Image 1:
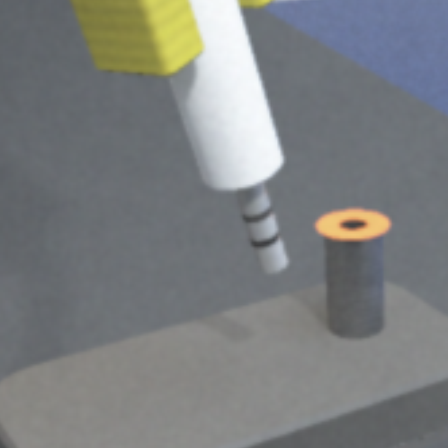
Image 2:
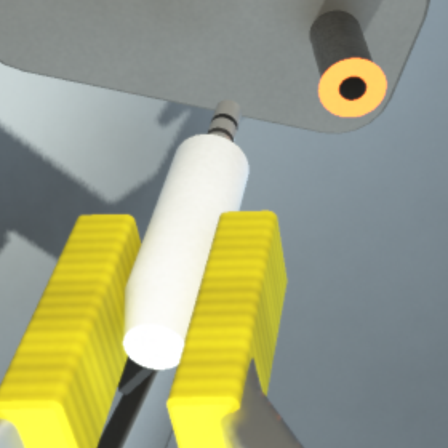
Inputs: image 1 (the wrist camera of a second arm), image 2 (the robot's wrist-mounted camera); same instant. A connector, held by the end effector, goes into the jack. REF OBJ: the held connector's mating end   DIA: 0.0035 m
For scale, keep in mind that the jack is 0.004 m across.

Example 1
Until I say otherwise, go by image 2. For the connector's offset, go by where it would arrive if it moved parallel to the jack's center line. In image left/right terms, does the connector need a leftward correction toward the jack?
No
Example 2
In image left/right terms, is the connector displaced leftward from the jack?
Yes
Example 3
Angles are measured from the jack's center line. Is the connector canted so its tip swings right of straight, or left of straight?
Right
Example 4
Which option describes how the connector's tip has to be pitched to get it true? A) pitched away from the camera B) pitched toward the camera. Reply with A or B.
B
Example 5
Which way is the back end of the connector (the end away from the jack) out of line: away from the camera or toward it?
Toward it
